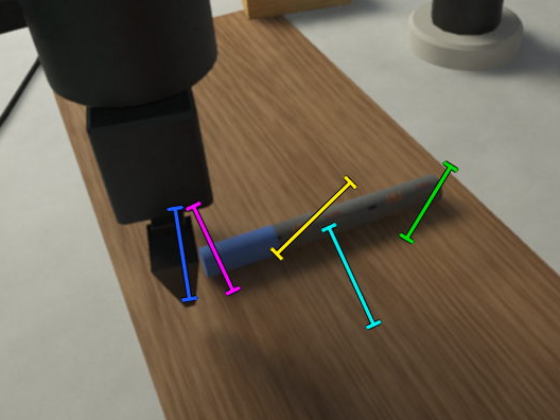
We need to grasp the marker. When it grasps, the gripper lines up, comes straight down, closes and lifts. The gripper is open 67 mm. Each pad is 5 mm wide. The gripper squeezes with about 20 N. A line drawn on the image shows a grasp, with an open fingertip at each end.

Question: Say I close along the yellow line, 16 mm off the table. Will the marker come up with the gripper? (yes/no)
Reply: no
